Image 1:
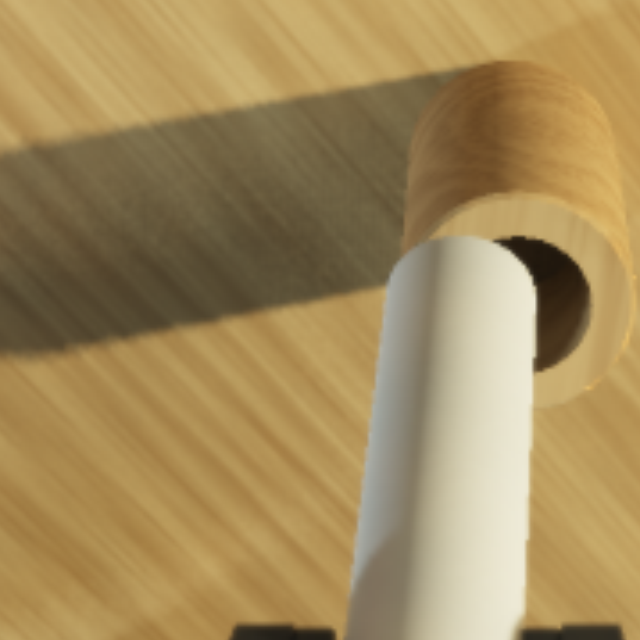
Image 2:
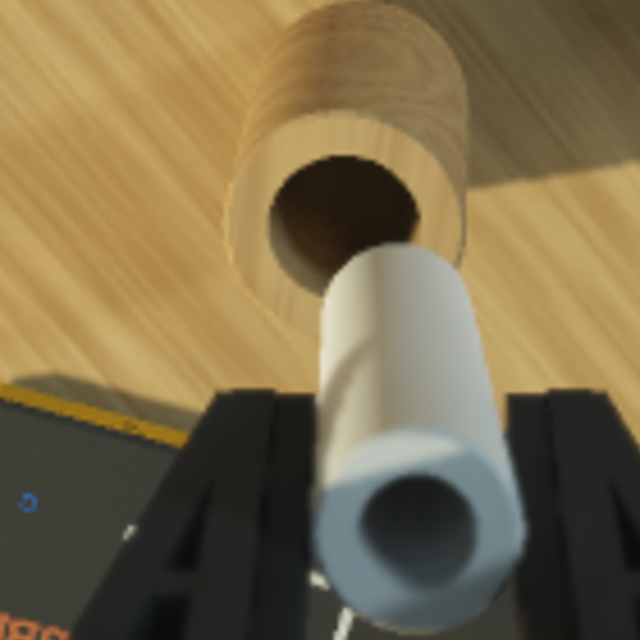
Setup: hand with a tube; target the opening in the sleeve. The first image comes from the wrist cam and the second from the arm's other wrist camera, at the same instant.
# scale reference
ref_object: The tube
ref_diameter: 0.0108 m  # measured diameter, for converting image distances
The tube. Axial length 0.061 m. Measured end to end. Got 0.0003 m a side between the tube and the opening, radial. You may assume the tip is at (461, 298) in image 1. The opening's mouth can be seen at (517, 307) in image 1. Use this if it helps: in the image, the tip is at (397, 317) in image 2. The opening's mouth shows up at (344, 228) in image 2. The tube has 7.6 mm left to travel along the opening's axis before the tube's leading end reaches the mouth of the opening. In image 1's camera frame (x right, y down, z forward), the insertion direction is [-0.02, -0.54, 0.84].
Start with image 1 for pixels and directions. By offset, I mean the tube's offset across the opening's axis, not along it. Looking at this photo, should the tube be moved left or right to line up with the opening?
It should be moved right.

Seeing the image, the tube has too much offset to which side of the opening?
The left

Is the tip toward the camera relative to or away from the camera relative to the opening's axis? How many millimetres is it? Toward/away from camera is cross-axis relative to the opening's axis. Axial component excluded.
toward, 4.0 mm

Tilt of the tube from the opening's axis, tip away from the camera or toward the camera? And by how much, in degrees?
toward, 11 degrees
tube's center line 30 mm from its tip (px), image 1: (438, 576)
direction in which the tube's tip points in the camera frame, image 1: [0.02, -0.69, 0.73]
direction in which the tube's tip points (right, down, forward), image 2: [-0.02, -0.12, 0.99]
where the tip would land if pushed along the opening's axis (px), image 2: (400, 280)
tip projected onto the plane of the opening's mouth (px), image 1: (461, 257)
